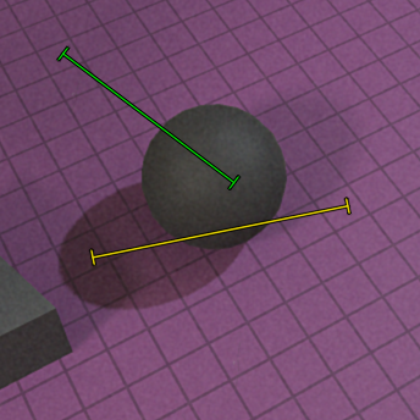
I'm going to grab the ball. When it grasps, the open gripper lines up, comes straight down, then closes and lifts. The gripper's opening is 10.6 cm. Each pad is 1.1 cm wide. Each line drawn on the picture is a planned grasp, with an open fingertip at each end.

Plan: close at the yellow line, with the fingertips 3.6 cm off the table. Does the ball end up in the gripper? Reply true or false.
false
